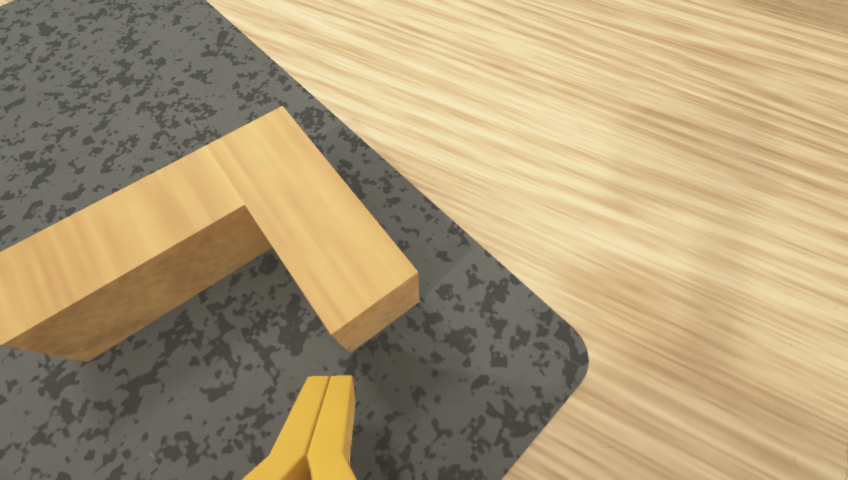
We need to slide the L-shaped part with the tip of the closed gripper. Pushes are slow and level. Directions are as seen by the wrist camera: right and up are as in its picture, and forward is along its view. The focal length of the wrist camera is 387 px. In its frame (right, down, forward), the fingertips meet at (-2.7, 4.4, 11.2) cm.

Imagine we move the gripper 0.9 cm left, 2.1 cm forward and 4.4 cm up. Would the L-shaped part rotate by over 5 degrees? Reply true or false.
true

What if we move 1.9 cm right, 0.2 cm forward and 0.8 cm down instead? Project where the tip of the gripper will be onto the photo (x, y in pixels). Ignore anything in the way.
(397, 415)

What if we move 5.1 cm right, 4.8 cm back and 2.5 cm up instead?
(568, 351)
